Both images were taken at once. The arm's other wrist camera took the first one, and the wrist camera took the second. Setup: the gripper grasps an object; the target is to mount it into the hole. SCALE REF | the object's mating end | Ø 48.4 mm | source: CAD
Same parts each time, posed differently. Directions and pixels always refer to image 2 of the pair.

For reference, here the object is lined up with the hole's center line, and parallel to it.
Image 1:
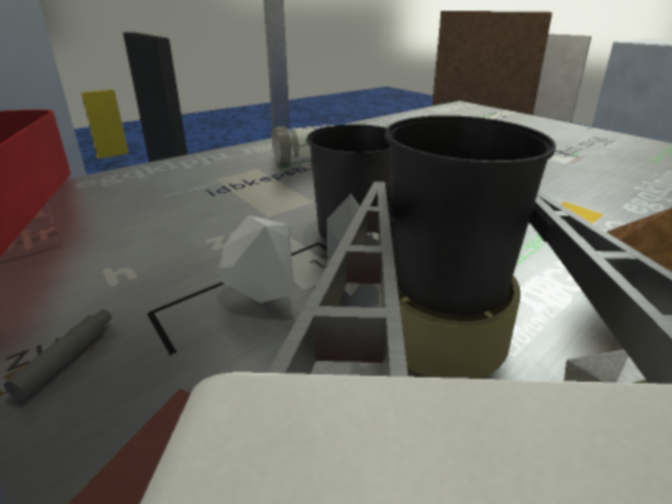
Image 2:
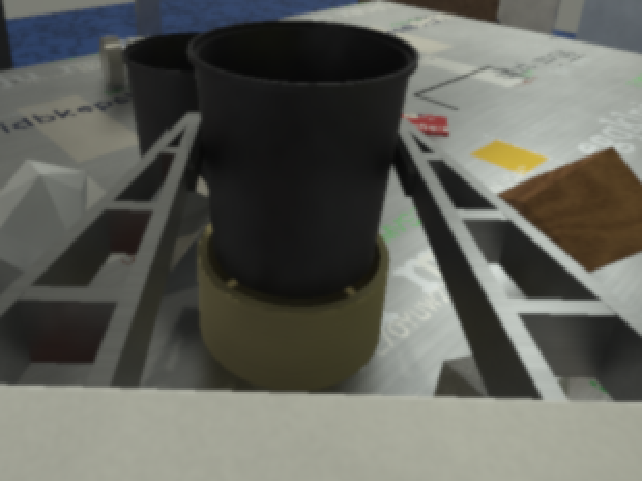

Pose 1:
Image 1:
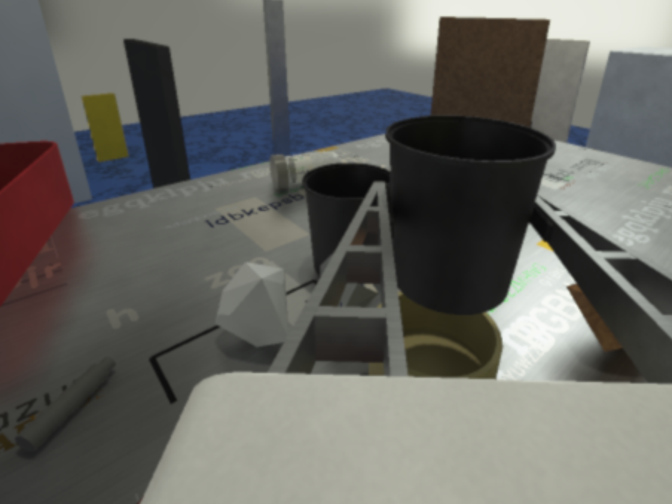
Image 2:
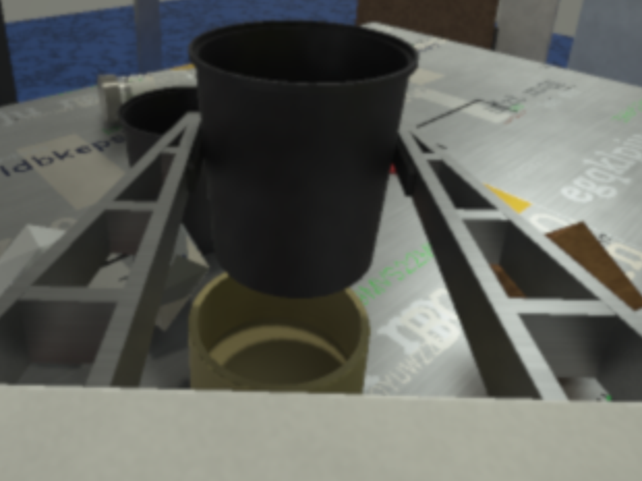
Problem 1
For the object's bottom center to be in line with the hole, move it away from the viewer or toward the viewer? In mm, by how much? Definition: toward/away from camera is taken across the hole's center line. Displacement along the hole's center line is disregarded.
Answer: 1.5 mm toward
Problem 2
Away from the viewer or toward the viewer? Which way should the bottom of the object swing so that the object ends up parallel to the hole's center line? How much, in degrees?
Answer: 0.0°
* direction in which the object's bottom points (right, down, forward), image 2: [-0.02, 0.92, 0.40]
